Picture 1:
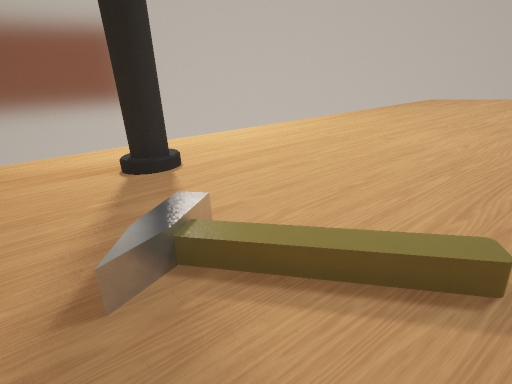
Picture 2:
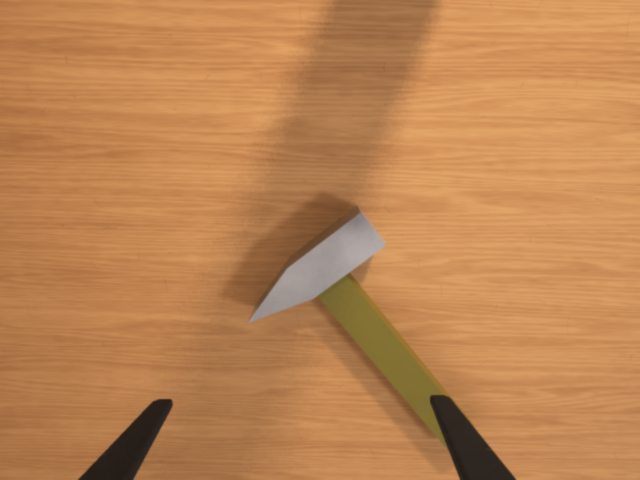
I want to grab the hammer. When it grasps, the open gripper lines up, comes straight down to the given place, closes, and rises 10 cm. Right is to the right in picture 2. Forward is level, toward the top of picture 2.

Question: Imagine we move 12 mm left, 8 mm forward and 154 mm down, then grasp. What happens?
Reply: A finger hits the hammer on the way in.
